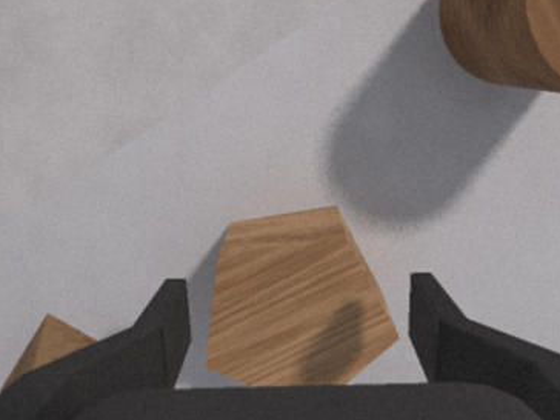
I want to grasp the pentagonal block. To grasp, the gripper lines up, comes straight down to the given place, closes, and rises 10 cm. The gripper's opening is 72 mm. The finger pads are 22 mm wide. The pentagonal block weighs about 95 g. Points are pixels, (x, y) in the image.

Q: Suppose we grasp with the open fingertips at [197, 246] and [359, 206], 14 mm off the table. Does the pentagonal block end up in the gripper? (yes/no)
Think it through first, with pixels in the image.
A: Way in: clear.
The fingers overlap it by 25 mm from their tips.
Width at the pads: 56 mm
Once gripped, the pads press on it about 20° from head-on.
Weight: about 95 g
Center of mass: [295, 300], 31 mm horizontally from the middle of where it's gripped
The pads can hold that.
Answer: yes
